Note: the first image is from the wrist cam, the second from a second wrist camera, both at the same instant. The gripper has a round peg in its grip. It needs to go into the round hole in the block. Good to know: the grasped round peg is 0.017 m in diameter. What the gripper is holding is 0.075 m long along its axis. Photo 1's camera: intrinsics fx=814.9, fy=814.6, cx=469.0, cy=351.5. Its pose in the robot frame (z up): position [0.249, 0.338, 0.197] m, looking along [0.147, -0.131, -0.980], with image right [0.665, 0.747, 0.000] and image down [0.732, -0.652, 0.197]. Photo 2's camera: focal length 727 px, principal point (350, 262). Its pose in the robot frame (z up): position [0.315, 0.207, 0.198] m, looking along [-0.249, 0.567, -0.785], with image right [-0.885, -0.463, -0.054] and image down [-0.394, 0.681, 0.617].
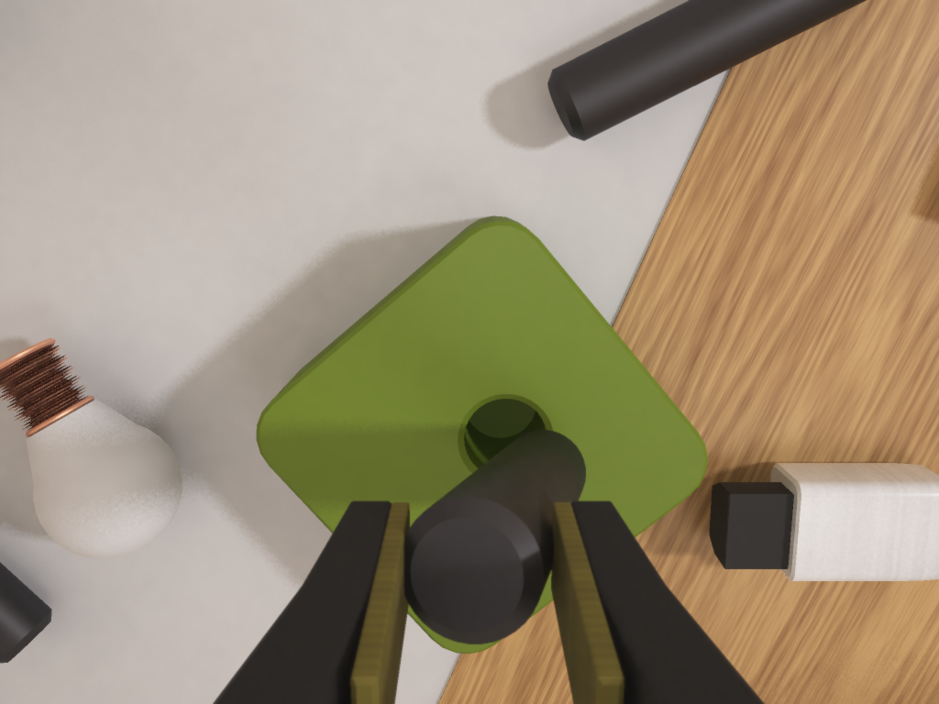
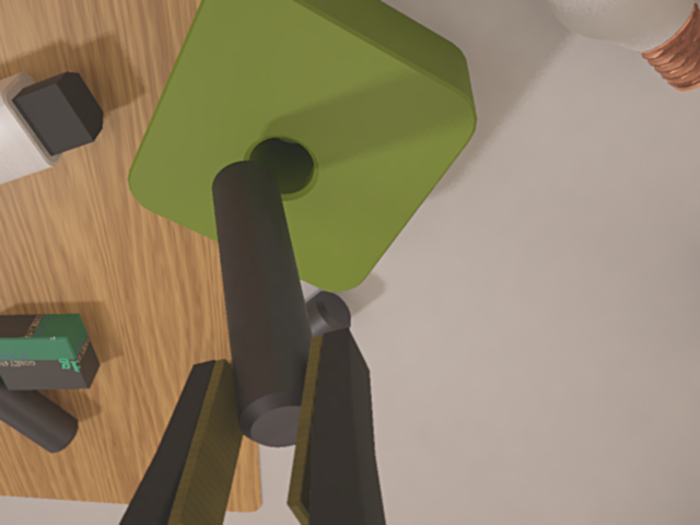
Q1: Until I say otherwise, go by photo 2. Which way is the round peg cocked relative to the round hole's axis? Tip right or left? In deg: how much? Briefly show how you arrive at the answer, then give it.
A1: Tip at (244, 183)
50 mm back along its center line: (269, 326)
If it were straight, that would be at (203, 313)
The difference has a component of 66.8 px right
At about 4.89 px/mm, that's 66.8 / 4.89 = 13.7 mm
Its back end leans asin(13.7 / 50) = 16° that way, so its tip points left
So: left, 16°
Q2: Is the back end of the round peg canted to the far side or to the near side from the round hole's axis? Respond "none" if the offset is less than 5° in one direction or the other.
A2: none
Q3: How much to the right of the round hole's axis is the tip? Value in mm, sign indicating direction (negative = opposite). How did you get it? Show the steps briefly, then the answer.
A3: Tip at (244, 183), round hole at (280, 169)
Gap along the axis ≈ 8.6 mm
Pushed straight in, it lands at (250, 166)
Its miss has a component of 30.5 px left
Scale that way ≈ 3.79 px/mm
Offset = 30.5 / 3.79 = 8.0 mm
So: -8.0
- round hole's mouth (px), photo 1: (505, 440)
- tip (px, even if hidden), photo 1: (544, 470)
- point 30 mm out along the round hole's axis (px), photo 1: (513, 492)
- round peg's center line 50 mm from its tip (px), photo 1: (503, 525)
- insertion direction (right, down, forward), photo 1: [0.00, -0.20, 0.98]
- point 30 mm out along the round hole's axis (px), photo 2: (264, 235)
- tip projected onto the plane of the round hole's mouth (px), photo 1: (540, 456)
